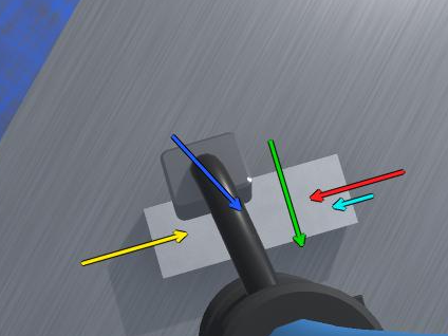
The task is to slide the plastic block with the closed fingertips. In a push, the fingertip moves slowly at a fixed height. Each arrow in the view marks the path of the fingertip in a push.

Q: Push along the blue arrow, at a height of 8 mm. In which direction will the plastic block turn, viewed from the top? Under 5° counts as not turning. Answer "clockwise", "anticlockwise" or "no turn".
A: no turn
